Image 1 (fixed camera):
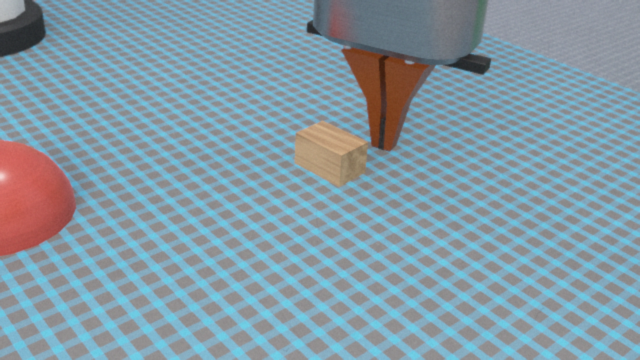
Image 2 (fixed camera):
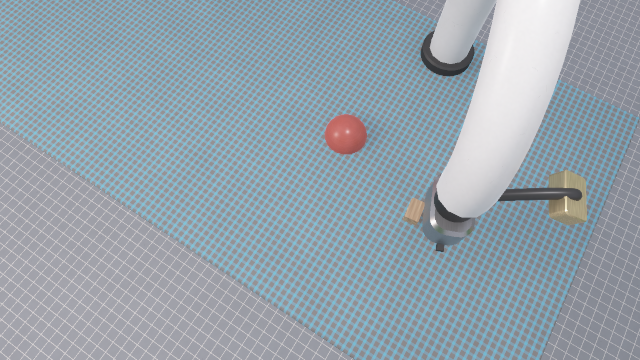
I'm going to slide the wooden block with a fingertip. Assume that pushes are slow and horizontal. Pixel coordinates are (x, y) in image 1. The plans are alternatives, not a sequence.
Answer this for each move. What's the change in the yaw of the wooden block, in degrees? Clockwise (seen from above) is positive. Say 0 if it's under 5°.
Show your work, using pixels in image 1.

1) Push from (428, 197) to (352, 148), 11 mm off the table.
Center of mass: (330, 152)
Looking along the push, its line passes 12 mm right of the center of mass.
Pushing on the right turns it counterclockwise.
Answer: -30

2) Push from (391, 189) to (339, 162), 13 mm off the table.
Center of mass: (330, 152)
Looking along the push, its line passes 9 mm left of the center of mass.
Pushing on the left turns it clockwise.
Answer: 11

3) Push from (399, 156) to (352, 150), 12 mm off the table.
Center of mass: (330, 152)
The line of the push goes through the center of mass.
That leaves almost no lever to turn it.
Answer: 0
